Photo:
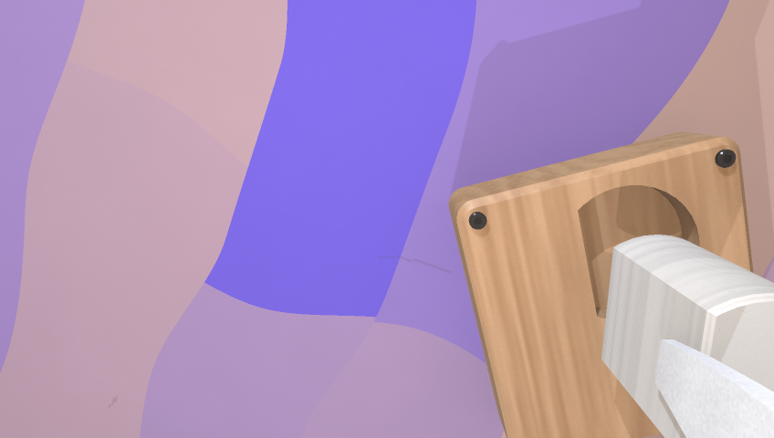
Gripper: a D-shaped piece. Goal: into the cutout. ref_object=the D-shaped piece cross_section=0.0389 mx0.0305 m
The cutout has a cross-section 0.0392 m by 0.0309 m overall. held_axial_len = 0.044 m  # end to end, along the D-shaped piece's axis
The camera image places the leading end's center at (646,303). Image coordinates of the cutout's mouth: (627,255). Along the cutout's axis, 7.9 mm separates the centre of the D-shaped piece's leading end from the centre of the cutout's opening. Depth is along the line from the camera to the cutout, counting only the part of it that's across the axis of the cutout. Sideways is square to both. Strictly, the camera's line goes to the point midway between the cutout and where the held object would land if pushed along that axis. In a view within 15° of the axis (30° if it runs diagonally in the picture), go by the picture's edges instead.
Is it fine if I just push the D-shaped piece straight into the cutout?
Not yet. Roll the D-shaped piece 14.8 degrees anticlockwise, as seen from its tail end. Shift the D-shaped piece 7.4 mm toward the top of the picture and 8.8 mm nearer to the camera. Then push it straight in.

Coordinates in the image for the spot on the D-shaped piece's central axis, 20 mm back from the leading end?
(687,336)

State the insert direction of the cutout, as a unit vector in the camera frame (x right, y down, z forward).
[0.01, -0.23, 0.97]

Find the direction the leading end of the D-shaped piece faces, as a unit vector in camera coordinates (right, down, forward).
[0.01, -0.24, 0.97]

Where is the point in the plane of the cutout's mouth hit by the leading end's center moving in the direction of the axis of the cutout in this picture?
(633,292)
